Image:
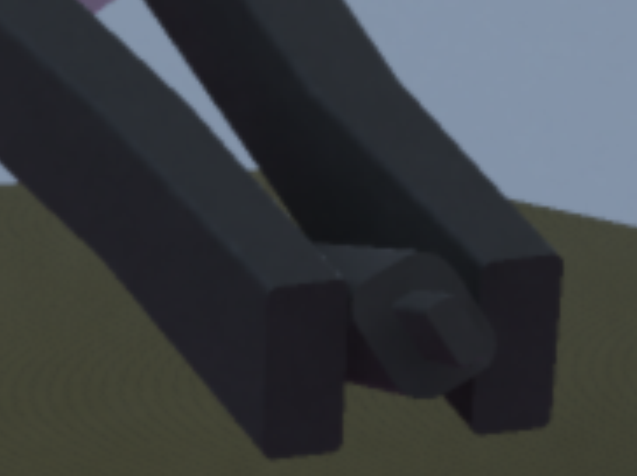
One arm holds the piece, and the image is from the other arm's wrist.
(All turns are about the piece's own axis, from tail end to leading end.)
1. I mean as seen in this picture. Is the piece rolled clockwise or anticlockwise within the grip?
Anticlockwise
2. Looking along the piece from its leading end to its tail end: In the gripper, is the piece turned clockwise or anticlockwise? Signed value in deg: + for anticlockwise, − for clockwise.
22
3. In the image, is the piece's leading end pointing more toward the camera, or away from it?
Toward
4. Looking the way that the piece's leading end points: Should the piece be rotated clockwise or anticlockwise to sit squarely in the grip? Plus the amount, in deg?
Anticlockwise, 22°
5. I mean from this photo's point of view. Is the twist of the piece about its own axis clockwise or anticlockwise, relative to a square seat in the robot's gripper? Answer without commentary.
Anticlockwise
